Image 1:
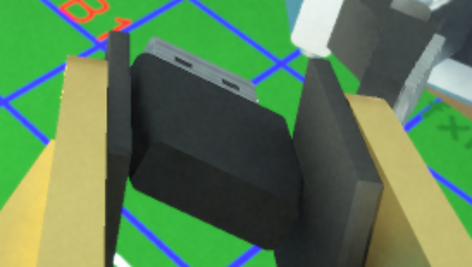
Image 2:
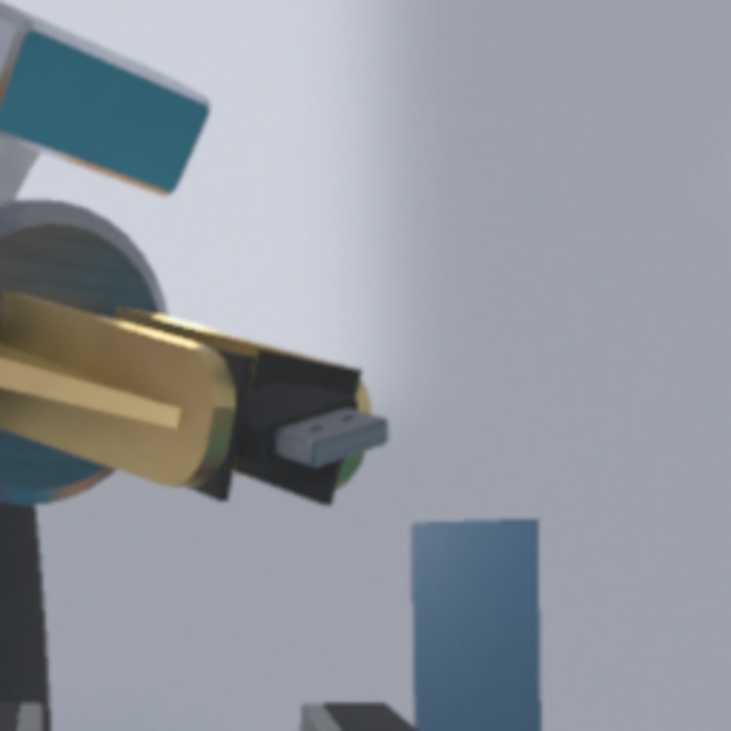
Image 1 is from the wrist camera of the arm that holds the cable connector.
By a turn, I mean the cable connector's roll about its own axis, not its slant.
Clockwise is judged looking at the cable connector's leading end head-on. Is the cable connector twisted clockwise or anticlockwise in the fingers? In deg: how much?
anticlockwise, 19°
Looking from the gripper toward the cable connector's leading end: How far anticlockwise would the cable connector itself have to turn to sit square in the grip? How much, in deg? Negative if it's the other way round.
19
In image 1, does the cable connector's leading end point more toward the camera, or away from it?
away
